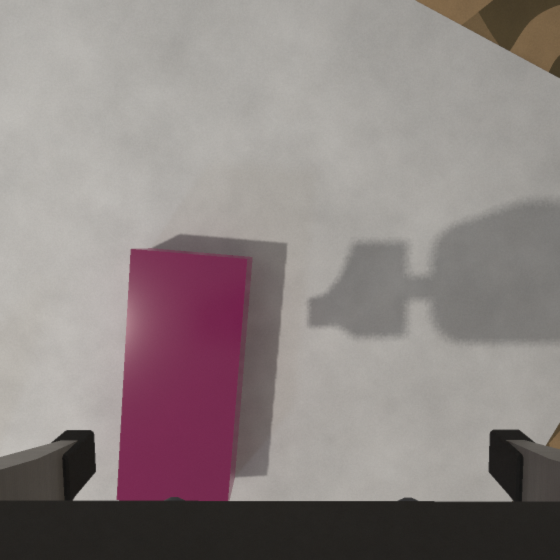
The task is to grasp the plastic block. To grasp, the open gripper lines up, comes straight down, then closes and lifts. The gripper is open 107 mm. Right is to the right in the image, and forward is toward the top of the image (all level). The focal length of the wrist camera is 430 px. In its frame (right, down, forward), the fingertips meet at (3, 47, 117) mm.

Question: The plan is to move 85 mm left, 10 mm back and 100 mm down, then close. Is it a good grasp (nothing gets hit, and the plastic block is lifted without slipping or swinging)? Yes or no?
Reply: No
